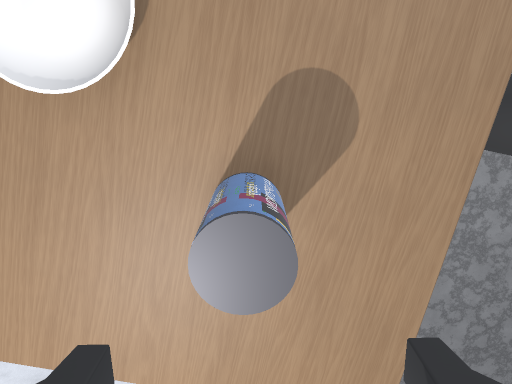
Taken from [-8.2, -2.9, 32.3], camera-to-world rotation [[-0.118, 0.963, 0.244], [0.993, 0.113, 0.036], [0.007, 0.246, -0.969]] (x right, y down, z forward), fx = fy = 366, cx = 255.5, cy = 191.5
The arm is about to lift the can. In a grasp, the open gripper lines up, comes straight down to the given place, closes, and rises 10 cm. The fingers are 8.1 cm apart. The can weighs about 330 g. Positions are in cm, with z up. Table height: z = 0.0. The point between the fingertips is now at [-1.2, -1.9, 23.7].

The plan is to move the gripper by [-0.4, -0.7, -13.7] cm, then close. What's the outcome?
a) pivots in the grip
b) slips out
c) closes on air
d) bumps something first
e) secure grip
b

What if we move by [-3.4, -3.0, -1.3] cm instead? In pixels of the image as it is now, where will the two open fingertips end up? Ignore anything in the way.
[27, 222] and [309, 216]

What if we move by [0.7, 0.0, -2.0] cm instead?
[133, 342] and [377, 337]

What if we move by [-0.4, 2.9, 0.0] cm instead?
[218, 364] and [510, 357]

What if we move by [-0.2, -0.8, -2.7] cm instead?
[117, 305] and [352, 300]

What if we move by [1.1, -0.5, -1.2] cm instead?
[110, 367] and [367, 361]

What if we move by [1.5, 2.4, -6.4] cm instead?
[216, 299] and [393, 295]

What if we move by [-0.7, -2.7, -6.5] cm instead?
[106, 242] and [289, 239]
